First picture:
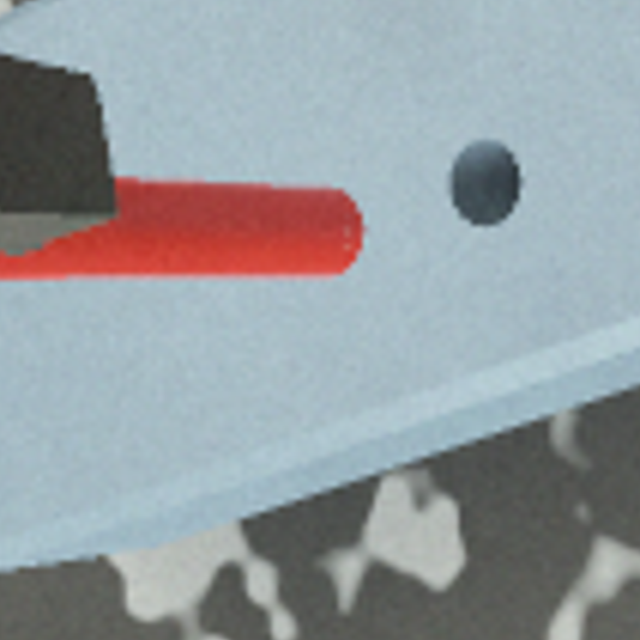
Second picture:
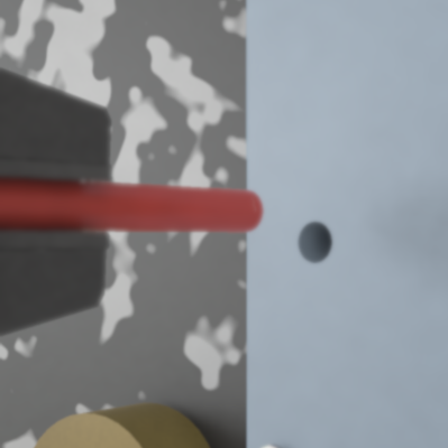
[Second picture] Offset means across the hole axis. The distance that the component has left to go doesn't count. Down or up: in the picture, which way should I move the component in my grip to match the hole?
down

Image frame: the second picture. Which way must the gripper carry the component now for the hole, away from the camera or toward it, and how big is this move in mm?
Toward the camera, 2 mm.

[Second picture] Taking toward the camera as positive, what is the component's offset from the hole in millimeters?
-2 mm
